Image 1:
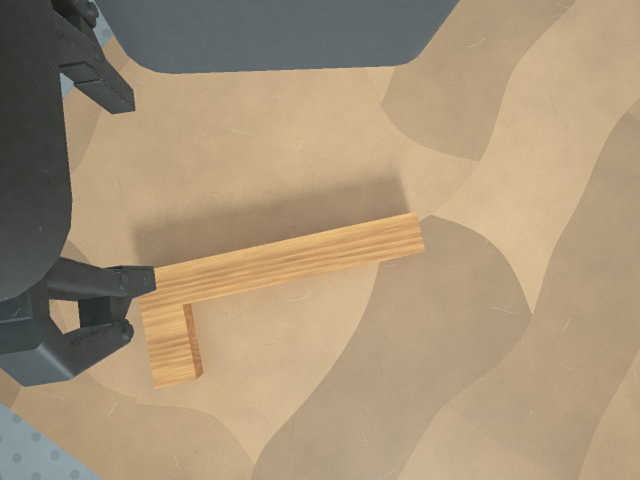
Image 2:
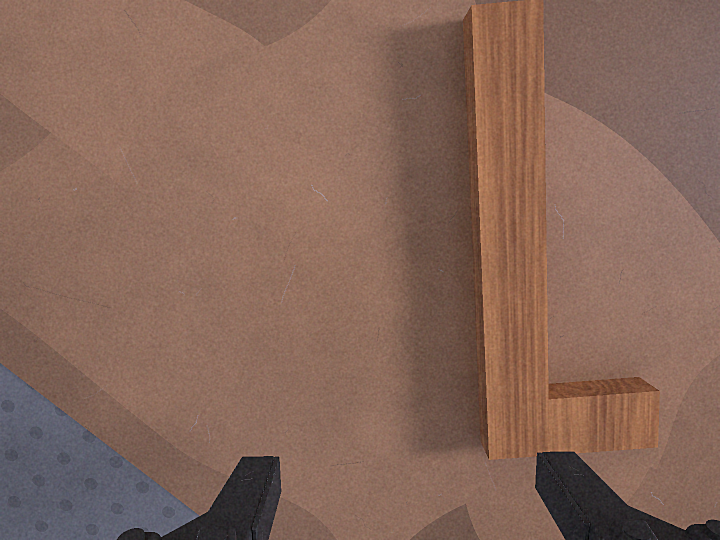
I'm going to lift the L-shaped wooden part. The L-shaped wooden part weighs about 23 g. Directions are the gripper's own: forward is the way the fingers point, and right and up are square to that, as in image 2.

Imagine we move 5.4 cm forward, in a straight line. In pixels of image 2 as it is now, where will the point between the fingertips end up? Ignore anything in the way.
(393, 381)

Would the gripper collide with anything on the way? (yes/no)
yes
